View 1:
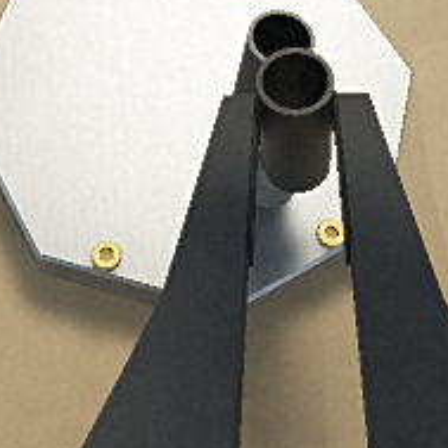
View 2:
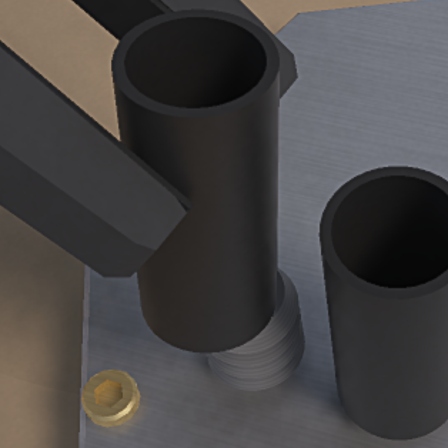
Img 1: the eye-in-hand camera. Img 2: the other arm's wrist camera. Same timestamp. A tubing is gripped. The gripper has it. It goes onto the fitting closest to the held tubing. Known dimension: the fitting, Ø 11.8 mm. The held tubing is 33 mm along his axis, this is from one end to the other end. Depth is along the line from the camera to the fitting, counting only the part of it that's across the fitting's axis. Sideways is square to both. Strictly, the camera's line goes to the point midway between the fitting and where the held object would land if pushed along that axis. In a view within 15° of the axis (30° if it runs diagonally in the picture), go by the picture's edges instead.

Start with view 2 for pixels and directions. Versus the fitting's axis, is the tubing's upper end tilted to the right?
yes

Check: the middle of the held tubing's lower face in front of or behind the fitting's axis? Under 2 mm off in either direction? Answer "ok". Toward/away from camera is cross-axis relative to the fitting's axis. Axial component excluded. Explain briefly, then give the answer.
View 2: lower end at (209, 299), fitting at (242, 292)
View 1: lower end at (297, 162), fitting at (279, 158)
Let g be the gap along the axis, d the offset away from view 2's camera, and s the offset to the right in view 2
s ≈ -3.7 mm
In view 2 it looks 0.1 mm out along the axis: 0.5 g + 0.87 d + 0.03 s = 0.1
In view 1 it looks 0.5 mm out along the axis: 0.47 g - 0.77 d + 0.42 s = 0.5
Solving: g = 2.5 mm, d = -1.2 mm
Final answer: ok

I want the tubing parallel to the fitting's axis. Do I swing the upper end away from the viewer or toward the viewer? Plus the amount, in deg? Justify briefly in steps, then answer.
If it were straight, the tubing would be seen about 30° from end-on
It's seen about 39° from end-on
Its upper end leans 39 - 30 = 9° away from the viewer, so its lower end points toward the viewer
Final answer: toward, 9 deg

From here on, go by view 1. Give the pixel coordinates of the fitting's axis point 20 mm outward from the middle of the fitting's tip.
(296, 113)

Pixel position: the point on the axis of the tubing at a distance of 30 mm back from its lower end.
(295, 89)

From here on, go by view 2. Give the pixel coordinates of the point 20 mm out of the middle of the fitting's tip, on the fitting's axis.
(218, 190)

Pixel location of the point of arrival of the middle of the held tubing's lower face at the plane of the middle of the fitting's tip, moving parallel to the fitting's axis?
(212, 310)

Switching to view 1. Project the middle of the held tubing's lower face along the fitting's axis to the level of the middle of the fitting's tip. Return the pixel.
(295, 167)

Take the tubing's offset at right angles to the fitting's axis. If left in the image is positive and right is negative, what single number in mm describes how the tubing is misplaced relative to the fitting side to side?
-3.8 mm
